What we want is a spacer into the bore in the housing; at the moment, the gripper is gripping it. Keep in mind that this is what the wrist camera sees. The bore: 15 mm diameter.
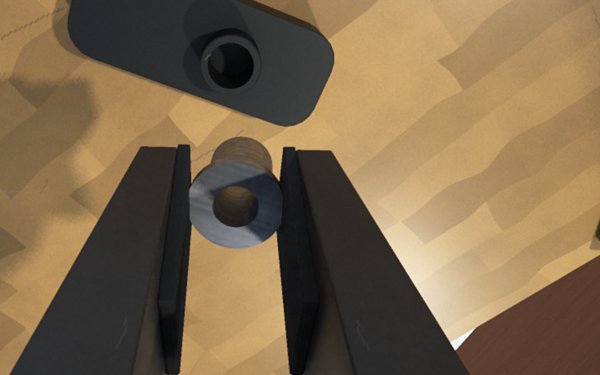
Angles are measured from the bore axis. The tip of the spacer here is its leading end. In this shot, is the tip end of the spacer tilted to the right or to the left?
It's tilted to the right.

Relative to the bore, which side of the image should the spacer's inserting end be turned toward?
Left

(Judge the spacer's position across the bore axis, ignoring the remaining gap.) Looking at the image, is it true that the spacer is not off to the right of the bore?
No
